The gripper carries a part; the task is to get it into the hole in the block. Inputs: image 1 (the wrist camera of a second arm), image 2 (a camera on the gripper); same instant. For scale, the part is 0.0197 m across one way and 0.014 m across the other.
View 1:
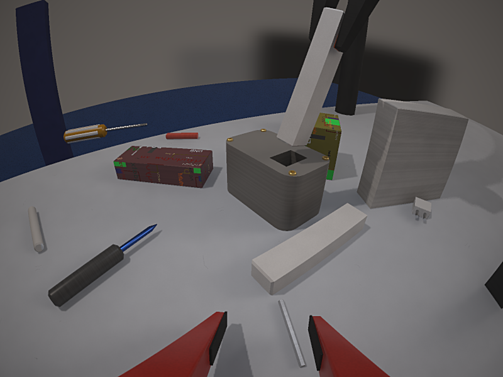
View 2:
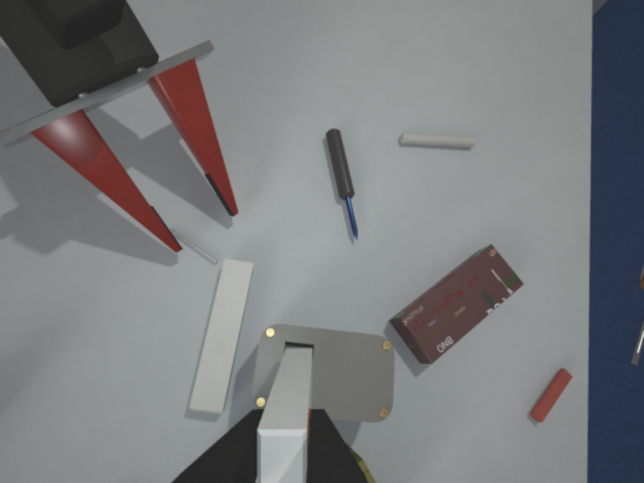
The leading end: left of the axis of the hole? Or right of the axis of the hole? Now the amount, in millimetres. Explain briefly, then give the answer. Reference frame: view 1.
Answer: Leading end at x=291, y=142, hole at x=288, y=157
Gap along the axis ≈ 11.4 mm
Pushed straight in, it lands at x=289, y=157
Its miss has a component of 1.1 px right
Scale that way ≈ 1.39 px/mm
Offset = 1.1 / 1.39 = 0.8 mm
Answer: 0.8 mm right
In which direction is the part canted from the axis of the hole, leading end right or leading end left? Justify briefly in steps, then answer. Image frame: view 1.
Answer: Leading end at x=291, y=142
50 mm back along its center line: x=317, y=75
If it were straight, that would be at x=297, y=71
The difference has a component of 20.5 px right
At about 1.55 px/mm, that's 20.5 / 1.55 = 13.2 mm
Its rear end leans asin(13.2 / 50) = 15° that way, so its leading end points left
Answer: Left
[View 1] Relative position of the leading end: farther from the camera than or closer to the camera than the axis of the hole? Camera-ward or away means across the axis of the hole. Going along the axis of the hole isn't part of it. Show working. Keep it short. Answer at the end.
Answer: Leading end at x=291, y=142, hole at x=288, y=157
Gap along the axis ≈ 11.4 mm
Pushed straight in, it lands at x=289, y=157
Its miss has a component of 0.7 px farther from the camera
Scale that way ≈ 0.61 px/mm
Offset = 0.7 / 0.61 = 1.1 mm
Answer: Farther
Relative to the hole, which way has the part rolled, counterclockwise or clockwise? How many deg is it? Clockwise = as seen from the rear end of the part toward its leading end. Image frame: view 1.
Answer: 7 degrees counterclockwise
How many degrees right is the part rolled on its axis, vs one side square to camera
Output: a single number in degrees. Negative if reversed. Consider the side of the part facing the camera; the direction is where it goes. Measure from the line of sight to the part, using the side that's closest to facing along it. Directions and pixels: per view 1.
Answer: -28
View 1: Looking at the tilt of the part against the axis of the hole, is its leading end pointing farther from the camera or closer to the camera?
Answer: Closer
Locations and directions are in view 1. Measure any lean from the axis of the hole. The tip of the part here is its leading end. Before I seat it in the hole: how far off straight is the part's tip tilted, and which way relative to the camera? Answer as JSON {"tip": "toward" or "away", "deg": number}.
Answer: {"tip": "toward", "deg": 8}
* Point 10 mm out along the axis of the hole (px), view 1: x=290, y=145
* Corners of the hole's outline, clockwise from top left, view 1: x=269, y=157, x=290, y=149, x=307, y=158, x=286, y=166
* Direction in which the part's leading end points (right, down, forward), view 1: [-0.31, 0.84, 0.44]
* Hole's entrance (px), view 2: x=297, y=363
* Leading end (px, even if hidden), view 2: x=299, y=366
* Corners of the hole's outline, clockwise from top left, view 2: x=285, y=341, x=314, y=344, x=310, y=386, x=279, y=383
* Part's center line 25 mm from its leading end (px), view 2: x=296, y=382
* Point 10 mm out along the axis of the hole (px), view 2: x=299, y=363
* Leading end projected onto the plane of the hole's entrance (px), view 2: x=297, y=366
